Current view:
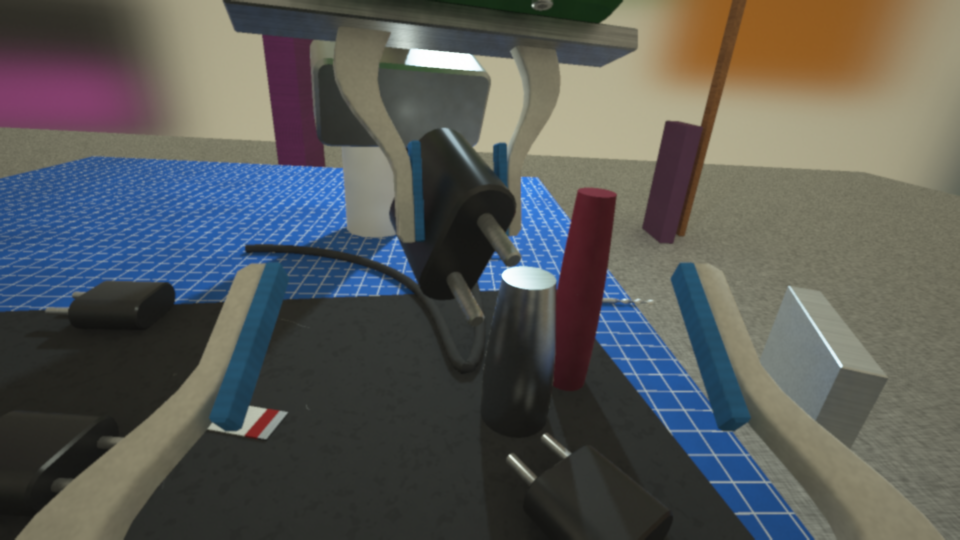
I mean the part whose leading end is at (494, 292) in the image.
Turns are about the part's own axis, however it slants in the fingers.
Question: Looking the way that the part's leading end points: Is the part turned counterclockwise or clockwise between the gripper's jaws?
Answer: counterclockwise

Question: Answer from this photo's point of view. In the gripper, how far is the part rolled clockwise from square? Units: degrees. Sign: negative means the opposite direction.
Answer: 18

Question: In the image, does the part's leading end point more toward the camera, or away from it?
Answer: toward

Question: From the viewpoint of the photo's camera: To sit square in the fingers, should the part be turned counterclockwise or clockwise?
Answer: counterclockwise

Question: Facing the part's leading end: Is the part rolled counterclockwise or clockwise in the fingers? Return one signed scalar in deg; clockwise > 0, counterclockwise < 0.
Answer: 18
